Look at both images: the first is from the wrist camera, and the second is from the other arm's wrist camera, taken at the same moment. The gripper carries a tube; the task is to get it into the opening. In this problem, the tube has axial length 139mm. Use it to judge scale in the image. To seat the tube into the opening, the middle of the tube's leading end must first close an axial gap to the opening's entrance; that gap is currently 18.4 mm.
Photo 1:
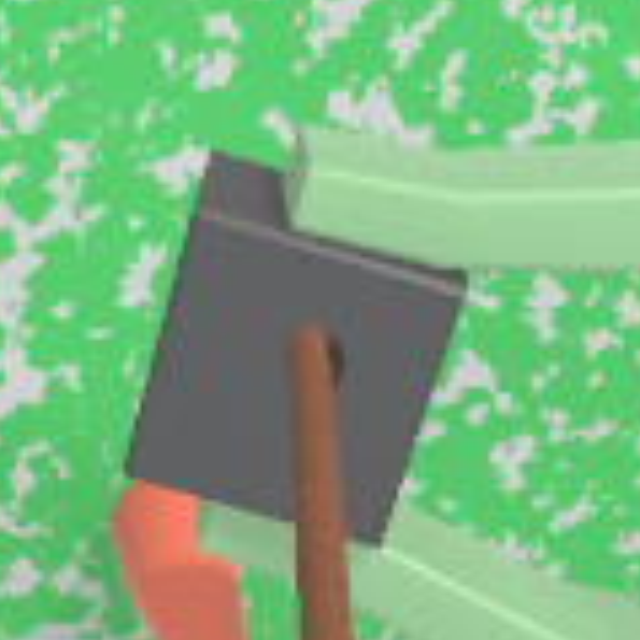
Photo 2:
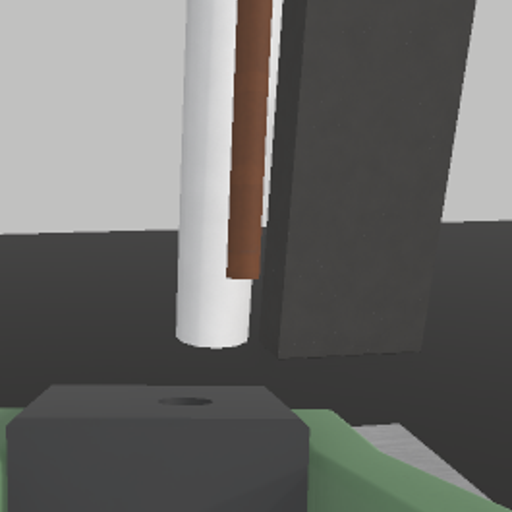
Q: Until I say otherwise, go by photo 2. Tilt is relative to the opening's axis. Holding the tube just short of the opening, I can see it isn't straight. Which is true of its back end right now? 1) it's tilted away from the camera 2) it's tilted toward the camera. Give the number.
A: 2
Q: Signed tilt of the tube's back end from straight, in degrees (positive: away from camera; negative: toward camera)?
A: -3°
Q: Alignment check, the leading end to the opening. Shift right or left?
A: Left
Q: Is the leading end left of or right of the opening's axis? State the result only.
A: Right
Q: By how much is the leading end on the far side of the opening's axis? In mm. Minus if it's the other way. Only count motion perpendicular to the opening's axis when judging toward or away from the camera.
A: 3
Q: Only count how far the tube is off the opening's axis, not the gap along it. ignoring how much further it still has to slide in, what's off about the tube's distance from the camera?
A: it's too far
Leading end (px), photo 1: (307, 343)
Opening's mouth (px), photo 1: (314, 362)
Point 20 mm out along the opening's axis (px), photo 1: (308, 415)
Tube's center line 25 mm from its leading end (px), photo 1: (312, 415)
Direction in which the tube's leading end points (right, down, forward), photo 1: [-0.06, -0.47, 0.88]
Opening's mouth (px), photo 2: (185, 401)
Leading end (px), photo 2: (242, 278)
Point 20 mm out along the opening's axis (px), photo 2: (186, 267)
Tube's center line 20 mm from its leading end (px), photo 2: (248, 138)
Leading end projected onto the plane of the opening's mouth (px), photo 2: (239, 399)
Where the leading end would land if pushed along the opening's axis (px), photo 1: (313, 298)
